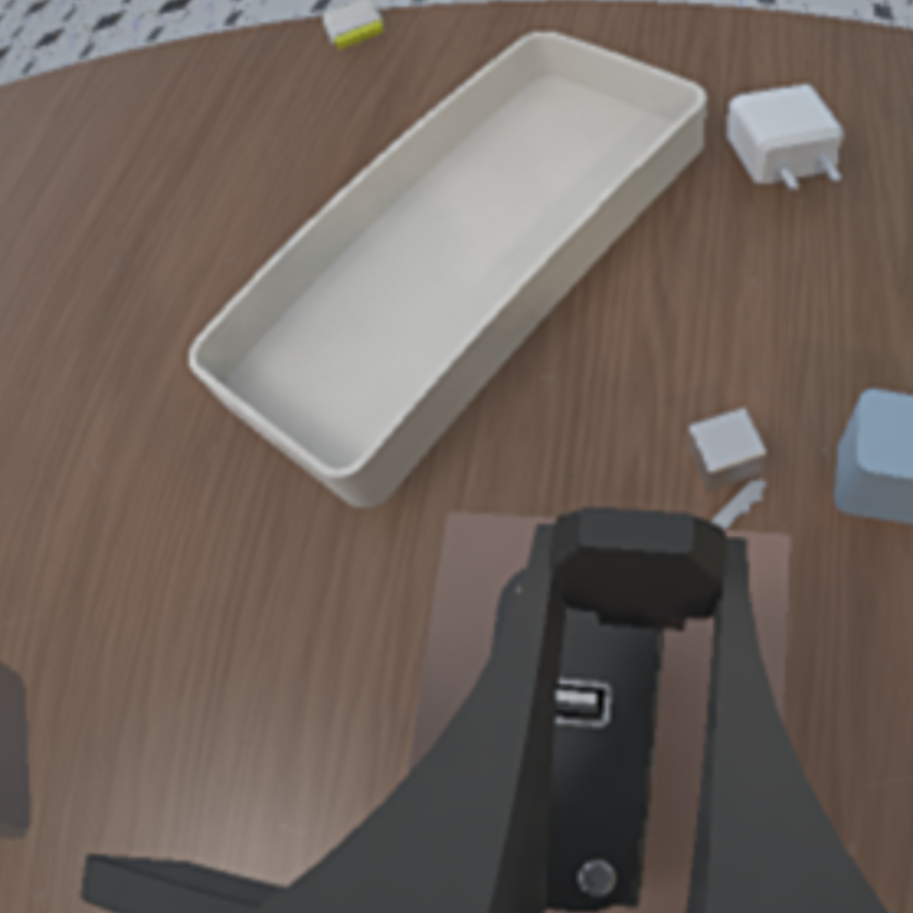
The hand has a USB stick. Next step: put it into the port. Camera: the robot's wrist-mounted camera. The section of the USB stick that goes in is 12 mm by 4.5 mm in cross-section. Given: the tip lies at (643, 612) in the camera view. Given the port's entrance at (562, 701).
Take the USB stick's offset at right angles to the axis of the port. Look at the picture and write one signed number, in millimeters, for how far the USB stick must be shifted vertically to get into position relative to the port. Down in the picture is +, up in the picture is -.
+11.1 mm
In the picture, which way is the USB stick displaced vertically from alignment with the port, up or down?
Up
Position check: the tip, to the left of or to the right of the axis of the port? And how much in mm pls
12.1 mm right
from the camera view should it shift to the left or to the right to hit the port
to the left
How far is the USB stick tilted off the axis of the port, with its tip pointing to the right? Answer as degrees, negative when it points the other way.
0
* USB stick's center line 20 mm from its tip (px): (639, 570)
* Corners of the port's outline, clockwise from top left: (521, 679), (607, 687), (603, 722), (517, 714)
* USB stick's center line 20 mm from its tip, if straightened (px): (640, 570)
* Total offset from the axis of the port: 16.4 mm
